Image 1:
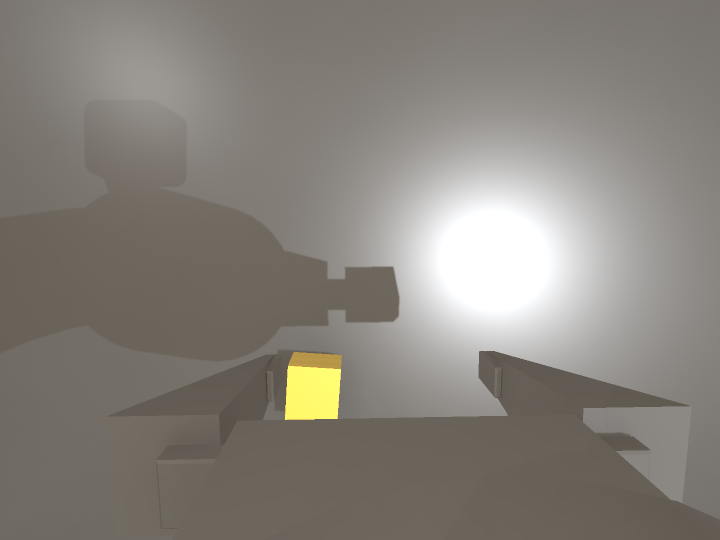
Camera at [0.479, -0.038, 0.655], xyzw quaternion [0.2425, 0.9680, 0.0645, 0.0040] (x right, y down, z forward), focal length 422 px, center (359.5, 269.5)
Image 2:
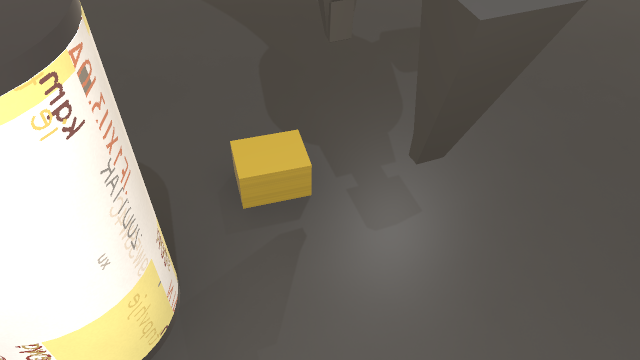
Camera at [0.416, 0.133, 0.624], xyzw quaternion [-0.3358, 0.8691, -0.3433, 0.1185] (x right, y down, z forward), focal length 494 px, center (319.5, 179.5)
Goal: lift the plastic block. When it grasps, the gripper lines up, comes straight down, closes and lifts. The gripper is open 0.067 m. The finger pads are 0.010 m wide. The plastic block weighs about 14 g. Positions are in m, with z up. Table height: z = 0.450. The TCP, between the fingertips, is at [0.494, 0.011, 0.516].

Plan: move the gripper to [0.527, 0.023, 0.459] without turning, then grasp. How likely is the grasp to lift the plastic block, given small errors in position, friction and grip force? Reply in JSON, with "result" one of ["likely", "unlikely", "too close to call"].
{"result": "likely"}

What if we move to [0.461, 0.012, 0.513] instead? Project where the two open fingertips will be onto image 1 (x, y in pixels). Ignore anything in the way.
[368, 321] and [561, 319]

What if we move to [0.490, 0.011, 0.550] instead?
[274, 406] and [530, 401]

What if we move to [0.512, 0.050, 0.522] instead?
[290, 492] and [486, 488]

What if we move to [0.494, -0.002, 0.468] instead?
[284, 303] and [433, 301]
